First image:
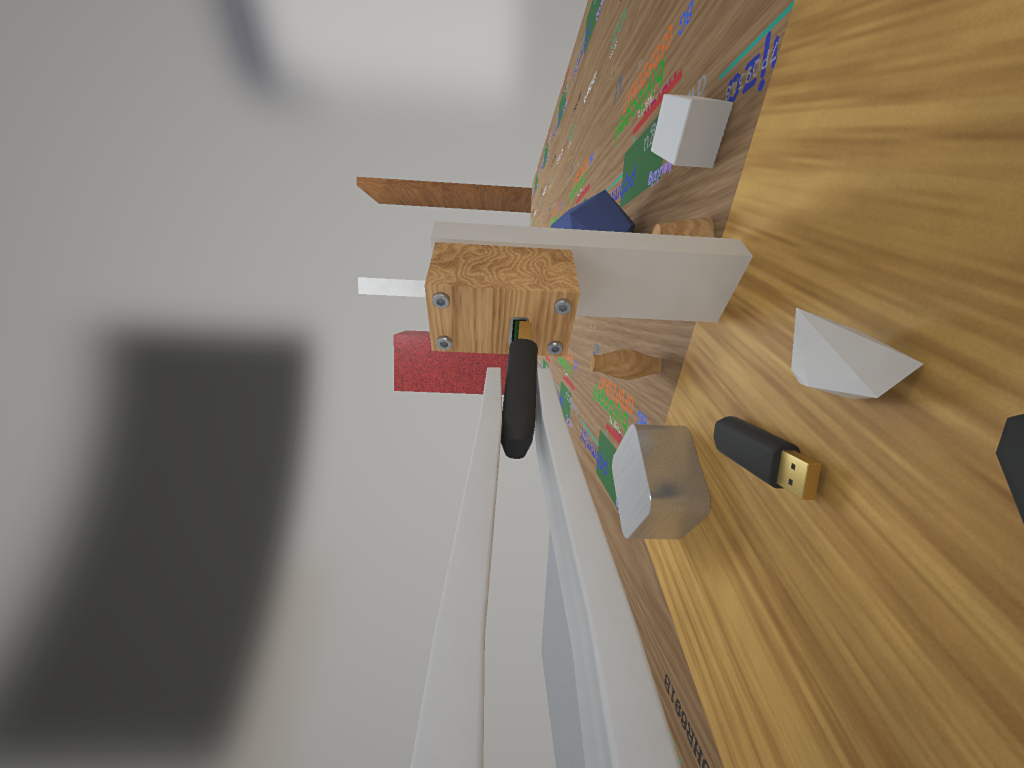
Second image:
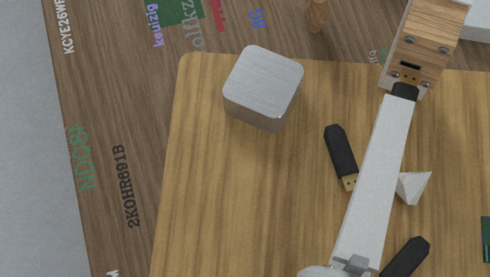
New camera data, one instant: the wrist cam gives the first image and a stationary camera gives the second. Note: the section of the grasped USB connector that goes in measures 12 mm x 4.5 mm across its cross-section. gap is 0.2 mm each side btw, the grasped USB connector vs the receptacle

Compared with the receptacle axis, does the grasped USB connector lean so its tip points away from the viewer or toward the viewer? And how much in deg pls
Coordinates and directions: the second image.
away, 4.0°
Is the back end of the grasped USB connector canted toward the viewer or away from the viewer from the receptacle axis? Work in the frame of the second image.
toward
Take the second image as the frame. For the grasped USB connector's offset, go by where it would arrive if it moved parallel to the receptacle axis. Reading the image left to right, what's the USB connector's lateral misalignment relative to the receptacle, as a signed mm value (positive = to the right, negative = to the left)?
+1.9 mm
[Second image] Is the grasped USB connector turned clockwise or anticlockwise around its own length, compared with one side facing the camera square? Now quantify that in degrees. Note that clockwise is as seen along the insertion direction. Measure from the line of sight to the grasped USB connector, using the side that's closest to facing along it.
clockwise, 3.8°
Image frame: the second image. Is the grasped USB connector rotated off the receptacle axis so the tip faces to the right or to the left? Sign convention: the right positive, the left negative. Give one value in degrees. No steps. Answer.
-0.8
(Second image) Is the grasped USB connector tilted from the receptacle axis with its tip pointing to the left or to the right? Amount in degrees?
left, 0.8°
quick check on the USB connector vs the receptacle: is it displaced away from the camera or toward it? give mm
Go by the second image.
away from the camera, 2.2 mm
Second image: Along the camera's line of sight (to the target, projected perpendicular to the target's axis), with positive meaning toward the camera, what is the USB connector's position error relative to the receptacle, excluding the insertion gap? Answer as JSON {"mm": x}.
{"mm": -2.2}
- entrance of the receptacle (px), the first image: x=518, y=332
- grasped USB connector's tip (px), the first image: x=524, y=333
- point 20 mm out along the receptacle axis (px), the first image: x=519, y=368
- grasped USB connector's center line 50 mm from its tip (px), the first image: x=516, y=442
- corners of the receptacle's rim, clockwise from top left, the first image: x=513, y=319, x=526, y=319, x=523, y=344, x=511, y=343
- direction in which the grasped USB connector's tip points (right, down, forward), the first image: [0.06, -0.72, 0.70]
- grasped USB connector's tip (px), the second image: x=411, y=72
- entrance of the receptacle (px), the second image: x=410, y=65
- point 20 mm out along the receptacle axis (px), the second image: x=401, y=92
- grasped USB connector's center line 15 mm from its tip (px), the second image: x=405, y=91
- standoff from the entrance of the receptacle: 3.1 mm
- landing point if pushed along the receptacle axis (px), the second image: x=412, y=68
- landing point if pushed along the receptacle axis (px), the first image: x=524, y=328
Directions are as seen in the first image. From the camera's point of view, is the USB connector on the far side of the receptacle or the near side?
The near side
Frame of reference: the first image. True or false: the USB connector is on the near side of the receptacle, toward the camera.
True
